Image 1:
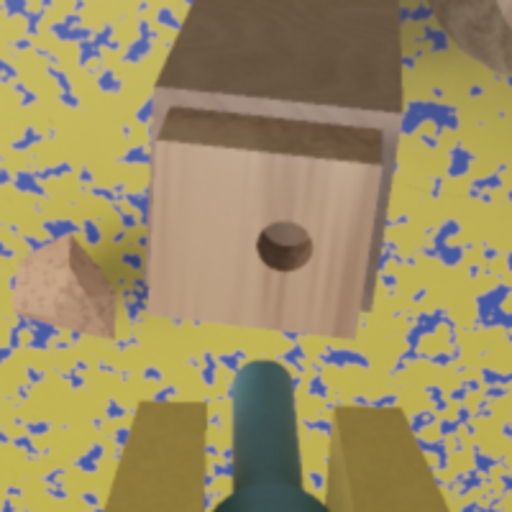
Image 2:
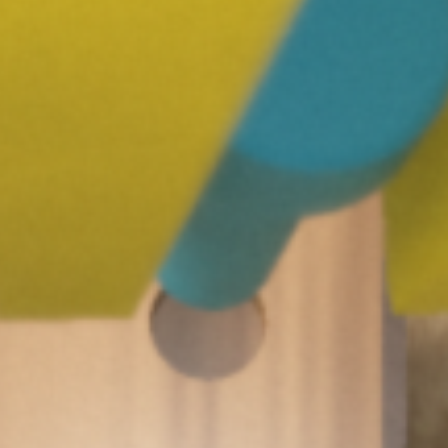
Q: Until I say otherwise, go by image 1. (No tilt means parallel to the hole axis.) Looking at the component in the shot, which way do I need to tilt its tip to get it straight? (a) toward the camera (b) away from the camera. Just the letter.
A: a
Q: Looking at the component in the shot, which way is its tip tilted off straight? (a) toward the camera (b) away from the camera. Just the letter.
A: b
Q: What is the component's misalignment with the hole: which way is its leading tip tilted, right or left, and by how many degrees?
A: Left, 5 degrees
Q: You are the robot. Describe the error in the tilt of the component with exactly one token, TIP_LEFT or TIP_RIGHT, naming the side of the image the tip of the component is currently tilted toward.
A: TIP_LEFT
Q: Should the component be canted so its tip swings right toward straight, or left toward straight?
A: Right
